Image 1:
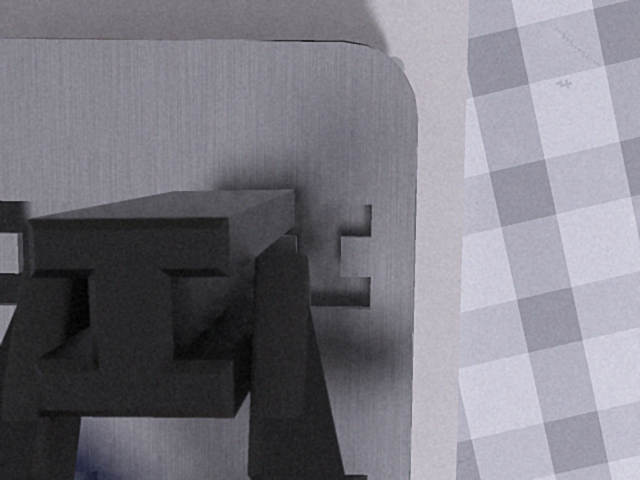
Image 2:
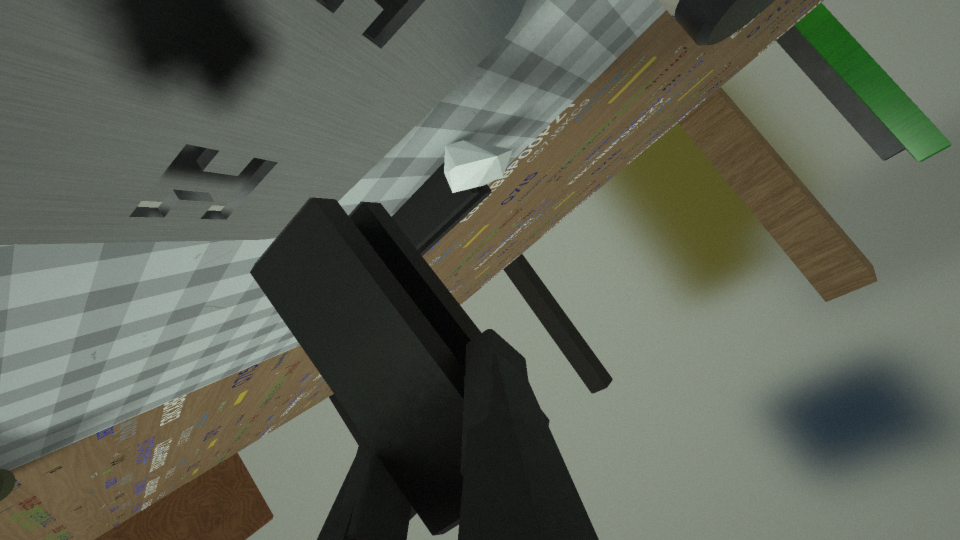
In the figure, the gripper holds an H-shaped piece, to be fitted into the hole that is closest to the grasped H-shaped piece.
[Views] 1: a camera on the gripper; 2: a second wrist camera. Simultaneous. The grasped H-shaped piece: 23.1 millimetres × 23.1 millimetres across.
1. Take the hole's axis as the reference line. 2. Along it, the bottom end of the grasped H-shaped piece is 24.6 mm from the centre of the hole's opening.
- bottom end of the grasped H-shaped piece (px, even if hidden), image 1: [236, 249]
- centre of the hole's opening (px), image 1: [318, 256]
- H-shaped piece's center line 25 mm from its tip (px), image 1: [208, 268]
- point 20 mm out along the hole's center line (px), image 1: [316, 269]
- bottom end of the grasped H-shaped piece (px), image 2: [317, 231]
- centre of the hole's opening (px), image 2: [209, 187]
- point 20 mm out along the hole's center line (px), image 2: [251, 255]
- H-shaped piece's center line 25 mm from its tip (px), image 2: [381, 317]
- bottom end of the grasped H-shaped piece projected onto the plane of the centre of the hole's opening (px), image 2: [262, 147]
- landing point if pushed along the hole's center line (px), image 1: [249, 236]

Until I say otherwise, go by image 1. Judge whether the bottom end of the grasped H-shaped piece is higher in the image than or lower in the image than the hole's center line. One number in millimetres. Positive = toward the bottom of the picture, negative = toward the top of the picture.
-4.6

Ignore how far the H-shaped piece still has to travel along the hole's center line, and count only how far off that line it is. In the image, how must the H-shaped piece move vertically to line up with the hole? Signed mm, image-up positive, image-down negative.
-4.6 mm

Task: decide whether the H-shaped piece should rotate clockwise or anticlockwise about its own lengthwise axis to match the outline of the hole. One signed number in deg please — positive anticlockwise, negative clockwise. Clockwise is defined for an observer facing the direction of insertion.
-1.5

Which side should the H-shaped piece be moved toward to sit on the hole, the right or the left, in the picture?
right

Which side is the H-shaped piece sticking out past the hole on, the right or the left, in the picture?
left

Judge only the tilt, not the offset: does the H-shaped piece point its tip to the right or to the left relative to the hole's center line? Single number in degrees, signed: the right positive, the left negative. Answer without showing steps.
3.7

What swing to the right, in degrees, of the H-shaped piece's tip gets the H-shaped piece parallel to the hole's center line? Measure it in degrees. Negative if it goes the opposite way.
-3.7
